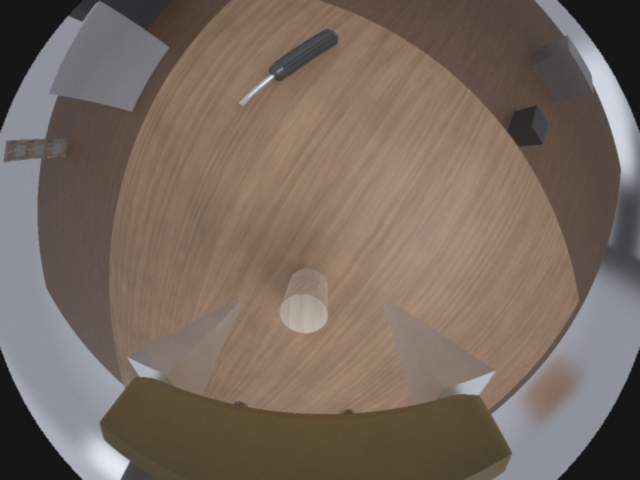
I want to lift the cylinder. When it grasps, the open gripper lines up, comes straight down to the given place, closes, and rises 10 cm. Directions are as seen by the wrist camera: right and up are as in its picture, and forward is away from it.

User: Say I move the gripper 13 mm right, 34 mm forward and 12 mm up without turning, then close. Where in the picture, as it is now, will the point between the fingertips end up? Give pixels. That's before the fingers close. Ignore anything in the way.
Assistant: (327, 281)

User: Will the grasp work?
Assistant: No
